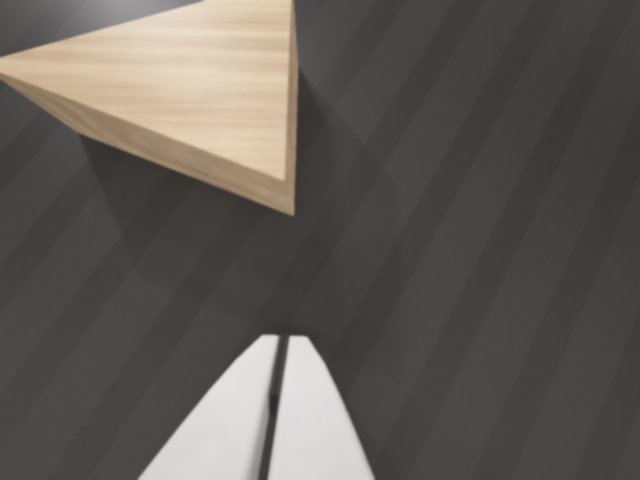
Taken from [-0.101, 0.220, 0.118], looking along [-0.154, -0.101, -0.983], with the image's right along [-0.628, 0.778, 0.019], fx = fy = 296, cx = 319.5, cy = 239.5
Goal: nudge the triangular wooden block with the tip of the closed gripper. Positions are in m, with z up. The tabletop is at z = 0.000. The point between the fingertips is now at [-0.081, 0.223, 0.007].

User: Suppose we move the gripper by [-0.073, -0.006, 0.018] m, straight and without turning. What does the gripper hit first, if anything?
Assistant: Nothing

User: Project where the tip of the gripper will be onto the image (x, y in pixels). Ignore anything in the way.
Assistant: [406, 166]

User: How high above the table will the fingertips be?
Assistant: 0.025 m

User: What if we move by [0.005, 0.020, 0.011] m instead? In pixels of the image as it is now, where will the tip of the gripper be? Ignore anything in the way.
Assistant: [321, 404]
